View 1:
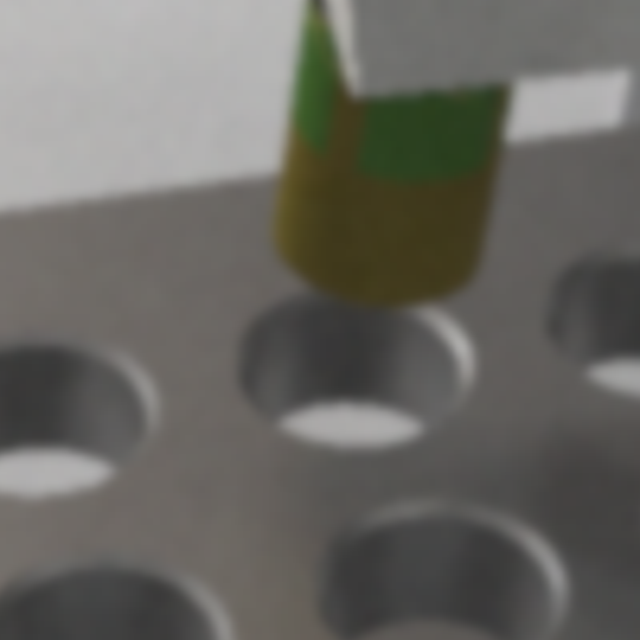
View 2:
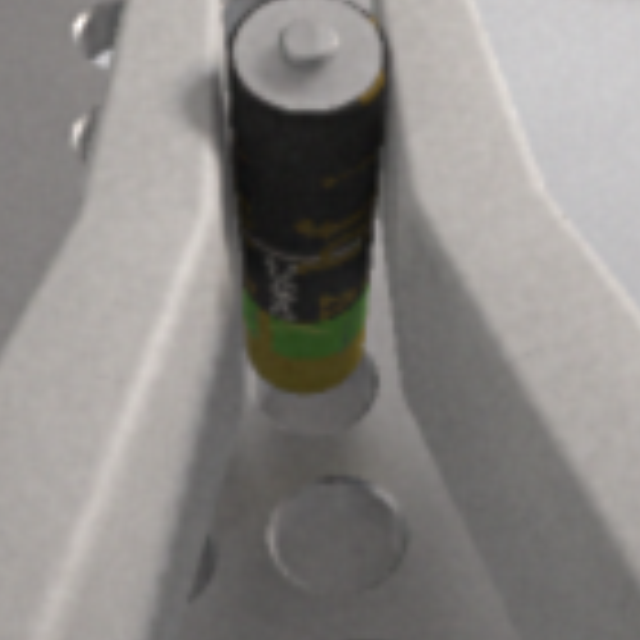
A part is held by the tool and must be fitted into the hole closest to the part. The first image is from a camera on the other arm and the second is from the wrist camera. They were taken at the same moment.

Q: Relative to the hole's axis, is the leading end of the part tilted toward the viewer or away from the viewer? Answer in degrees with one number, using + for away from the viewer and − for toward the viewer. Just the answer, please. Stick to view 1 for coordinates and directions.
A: -3
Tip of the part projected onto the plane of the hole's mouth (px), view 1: (369, 371)
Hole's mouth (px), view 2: (313, 381)
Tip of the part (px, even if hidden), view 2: (304, 344)
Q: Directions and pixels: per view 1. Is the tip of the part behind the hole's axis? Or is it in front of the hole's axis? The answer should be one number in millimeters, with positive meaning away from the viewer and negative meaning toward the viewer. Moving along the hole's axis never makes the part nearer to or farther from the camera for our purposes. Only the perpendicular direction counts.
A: -0.5
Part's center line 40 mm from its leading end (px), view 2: (307, 87)
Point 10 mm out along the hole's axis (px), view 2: (311, 327)
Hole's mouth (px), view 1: (354, 363)
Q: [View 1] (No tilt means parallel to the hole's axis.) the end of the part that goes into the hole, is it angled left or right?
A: left
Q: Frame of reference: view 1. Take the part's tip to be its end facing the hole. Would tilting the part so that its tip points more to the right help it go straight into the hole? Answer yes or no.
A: yes
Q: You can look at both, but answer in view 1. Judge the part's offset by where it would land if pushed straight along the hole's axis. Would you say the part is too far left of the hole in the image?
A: No
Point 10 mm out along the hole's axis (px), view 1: (361, 212)
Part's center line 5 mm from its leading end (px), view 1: (389, 166)
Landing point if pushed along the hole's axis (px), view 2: (306, 387)
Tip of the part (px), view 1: (376, 247)
